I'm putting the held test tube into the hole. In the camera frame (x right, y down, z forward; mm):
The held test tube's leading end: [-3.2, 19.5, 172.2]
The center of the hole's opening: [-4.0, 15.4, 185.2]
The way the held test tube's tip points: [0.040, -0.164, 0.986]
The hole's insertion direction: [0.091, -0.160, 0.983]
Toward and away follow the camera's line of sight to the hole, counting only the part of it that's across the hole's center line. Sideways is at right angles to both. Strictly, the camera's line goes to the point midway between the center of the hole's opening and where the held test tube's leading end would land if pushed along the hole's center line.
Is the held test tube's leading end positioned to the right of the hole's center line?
Yes
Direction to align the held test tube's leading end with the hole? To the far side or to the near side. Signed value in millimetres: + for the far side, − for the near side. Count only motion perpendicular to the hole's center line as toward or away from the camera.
-1
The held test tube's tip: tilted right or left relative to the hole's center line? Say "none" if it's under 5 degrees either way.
none
